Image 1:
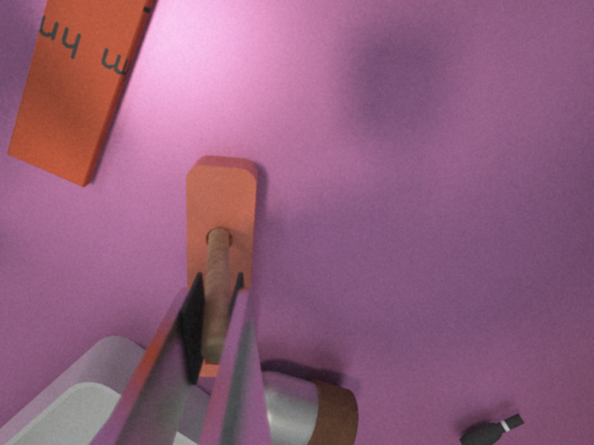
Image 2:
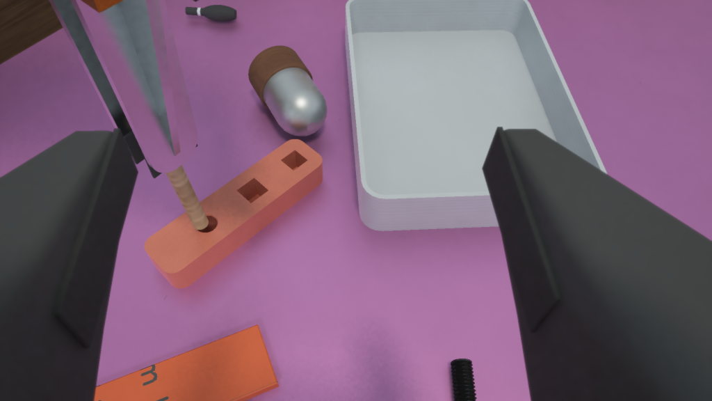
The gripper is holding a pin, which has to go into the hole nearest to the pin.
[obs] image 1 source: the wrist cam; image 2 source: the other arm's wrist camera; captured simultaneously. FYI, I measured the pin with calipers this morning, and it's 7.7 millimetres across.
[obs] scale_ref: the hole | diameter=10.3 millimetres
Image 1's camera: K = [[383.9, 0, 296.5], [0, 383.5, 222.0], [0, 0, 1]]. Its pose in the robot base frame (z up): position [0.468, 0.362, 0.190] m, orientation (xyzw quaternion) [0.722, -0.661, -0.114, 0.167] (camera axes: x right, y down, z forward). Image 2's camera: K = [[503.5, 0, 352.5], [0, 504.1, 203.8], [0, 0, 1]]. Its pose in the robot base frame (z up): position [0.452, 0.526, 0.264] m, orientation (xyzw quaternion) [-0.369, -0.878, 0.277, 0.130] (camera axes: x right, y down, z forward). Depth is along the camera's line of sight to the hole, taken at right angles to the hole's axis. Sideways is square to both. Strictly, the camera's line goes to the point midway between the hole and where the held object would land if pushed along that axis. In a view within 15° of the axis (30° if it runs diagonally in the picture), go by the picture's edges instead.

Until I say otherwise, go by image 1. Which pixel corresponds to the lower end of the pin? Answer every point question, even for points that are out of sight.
(218, 236)
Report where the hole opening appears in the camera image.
(219, 240)
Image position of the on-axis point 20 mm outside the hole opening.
(212, 264)
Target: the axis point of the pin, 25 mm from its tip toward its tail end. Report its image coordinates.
(218, 267)
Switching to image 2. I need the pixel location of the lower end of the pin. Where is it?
(201, 224)
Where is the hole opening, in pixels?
(206, 223)
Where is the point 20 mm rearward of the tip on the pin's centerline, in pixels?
(188, 198)
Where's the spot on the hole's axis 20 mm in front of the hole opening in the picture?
(197, 200)
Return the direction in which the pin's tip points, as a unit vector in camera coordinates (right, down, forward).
[0.08, 0.64, 0.76]
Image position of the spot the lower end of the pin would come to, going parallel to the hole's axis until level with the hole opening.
(202, 226)
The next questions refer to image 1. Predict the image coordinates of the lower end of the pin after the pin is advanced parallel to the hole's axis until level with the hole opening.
(219, 234)
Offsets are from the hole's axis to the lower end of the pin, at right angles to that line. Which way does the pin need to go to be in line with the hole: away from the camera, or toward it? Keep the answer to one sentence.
It needs to go away from the camera.
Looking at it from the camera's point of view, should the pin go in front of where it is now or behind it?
behind
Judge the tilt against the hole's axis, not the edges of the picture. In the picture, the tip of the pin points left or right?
left
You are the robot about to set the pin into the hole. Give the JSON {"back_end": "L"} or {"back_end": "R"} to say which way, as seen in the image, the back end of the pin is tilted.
{"back_end": "R"}
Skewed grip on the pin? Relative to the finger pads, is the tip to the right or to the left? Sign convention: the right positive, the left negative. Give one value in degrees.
-10
